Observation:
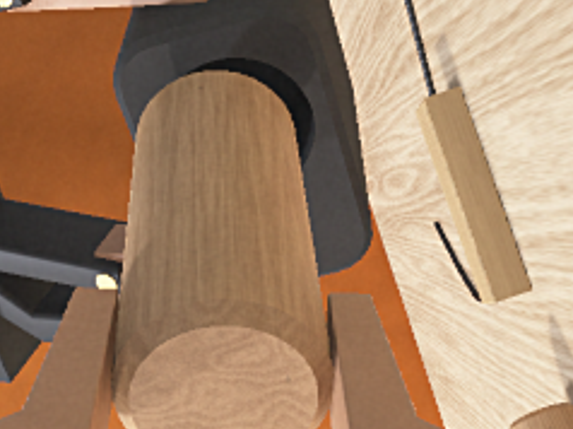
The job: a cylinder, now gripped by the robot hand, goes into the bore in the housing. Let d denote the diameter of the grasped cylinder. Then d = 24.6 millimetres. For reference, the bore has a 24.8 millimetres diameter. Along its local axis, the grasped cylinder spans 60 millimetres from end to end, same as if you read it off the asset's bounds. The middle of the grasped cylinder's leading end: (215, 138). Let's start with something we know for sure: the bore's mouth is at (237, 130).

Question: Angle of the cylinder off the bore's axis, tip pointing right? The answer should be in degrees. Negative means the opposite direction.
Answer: -4
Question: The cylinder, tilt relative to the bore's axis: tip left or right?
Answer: Left
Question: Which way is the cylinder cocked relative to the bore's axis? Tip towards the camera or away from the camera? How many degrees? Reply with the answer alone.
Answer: 0 degrees
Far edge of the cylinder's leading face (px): (211, 194)
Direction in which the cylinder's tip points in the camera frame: [-0.04, -0.55, 0.83]
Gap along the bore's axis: 4.5 mm
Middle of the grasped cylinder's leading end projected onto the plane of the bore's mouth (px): (217, 124)
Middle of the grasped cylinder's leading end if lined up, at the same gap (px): (236, 143)
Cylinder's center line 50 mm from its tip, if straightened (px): (194, 337)
